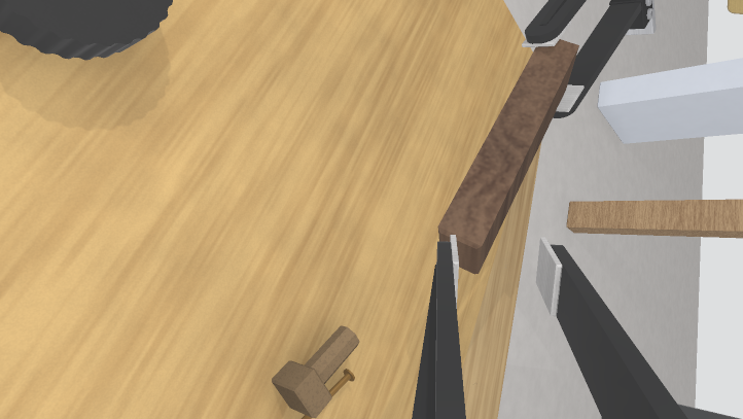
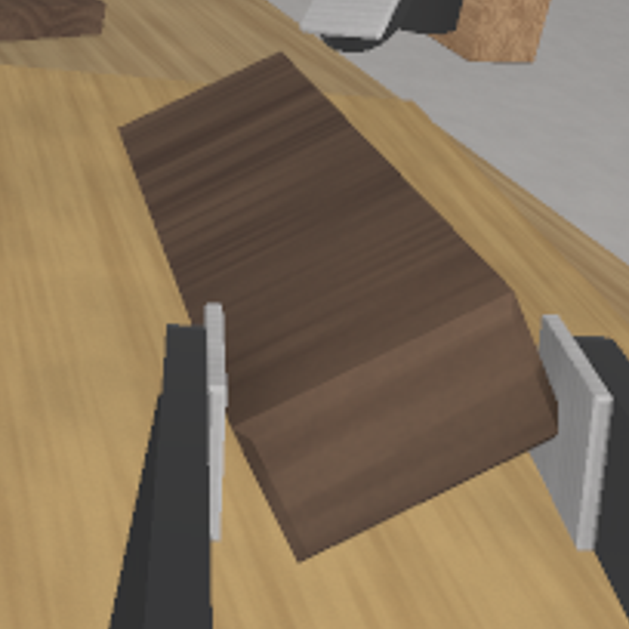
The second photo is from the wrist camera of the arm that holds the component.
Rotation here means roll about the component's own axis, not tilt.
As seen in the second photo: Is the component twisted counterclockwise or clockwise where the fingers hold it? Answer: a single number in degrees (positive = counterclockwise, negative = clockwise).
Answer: 26
